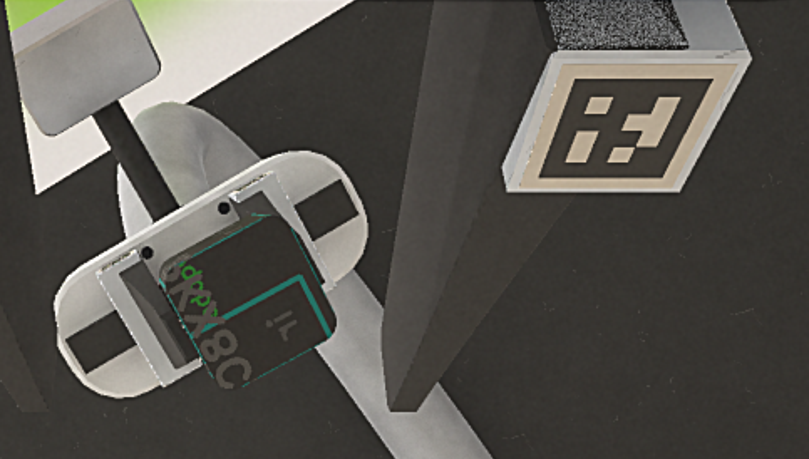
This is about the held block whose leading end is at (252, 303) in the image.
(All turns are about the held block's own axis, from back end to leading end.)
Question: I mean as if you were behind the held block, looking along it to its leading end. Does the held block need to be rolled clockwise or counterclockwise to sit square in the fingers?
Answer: clockwise
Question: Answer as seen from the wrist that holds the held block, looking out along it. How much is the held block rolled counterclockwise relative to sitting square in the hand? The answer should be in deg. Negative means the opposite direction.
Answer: 2
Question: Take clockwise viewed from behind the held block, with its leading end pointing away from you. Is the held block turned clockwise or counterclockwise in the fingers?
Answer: counterclockwise
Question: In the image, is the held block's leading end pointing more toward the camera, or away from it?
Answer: toward
